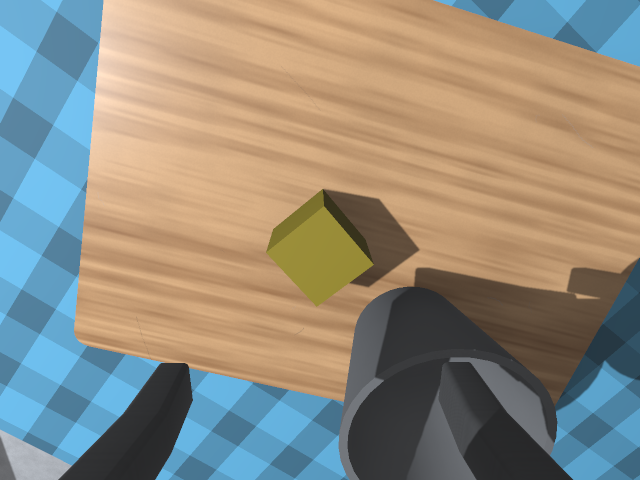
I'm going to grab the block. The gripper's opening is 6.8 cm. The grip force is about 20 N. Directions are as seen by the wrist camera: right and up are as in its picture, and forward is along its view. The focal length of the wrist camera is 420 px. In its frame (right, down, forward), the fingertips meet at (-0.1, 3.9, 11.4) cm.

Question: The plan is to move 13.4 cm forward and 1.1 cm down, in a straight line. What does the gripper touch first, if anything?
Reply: The cup

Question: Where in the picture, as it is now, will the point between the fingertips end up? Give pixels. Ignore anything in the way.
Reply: (317, 324)

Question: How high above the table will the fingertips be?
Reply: -1.3 cm
